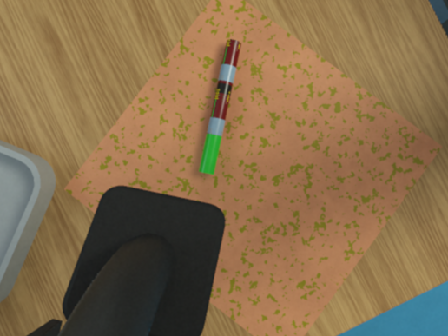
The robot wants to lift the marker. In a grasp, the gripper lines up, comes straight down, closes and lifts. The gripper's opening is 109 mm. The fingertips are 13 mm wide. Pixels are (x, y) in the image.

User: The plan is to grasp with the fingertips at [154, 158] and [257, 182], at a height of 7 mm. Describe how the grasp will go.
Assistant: It's held firmly, and lifts cleanly.
